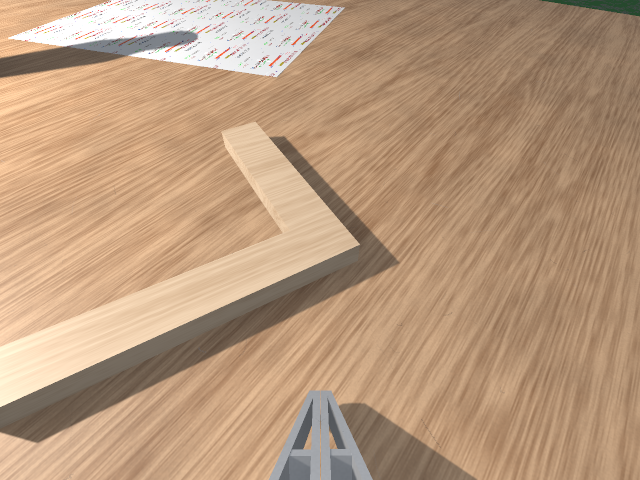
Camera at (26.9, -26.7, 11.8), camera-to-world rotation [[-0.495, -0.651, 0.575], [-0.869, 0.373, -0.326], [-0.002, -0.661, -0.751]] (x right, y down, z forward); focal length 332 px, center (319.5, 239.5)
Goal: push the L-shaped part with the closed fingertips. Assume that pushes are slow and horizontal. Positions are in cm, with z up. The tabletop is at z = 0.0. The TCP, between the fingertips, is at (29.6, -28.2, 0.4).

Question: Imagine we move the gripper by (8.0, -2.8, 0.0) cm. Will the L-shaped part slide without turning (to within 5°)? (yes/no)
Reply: no

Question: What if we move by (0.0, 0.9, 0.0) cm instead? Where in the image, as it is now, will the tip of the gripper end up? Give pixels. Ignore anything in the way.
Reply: (294, 418)

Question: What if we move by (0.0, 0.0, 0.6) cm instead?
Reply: (320, 395)

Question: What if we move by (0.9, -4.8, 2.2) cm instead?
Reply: (433, 279)

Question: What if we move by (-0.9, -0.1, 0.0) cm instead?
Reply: (338, 427)

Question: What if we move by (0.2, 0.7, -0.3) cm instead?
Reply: (298, 410)
